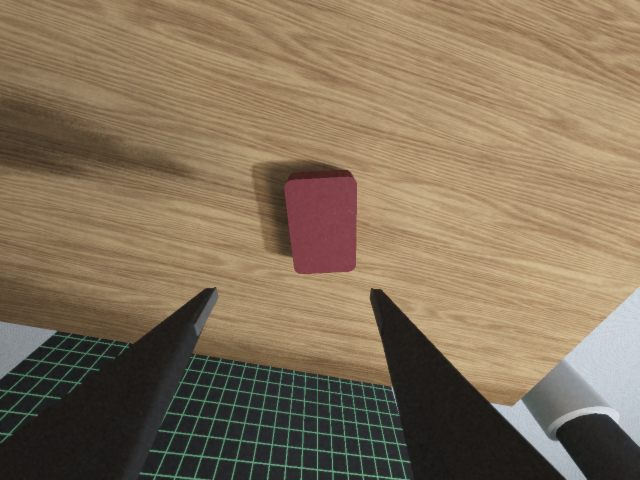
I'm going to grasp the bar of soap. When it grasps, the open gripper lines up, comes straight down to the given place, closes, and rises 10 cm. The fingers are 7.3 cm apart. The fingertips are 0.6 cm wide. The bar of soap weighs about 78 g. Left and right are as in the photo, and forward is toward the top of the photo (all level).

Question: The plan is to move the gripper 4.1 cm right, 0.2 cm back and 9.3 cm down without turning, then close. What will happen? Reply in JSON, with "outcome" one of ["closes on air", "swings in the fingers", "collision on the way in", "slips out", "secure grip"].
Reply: {"outcome": "collision on the way in"}

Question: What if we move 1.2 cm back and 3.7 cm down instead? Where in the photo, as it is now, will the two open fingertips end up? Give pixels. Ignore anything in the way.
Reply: (242, 269) and (357, 270)

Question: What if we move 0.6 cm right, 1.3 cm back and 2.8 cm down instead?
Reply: (248, 279) and (369, 280)

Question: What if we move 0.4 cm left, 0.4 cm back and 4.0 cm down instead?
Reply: (234, 256) and (350, 257)
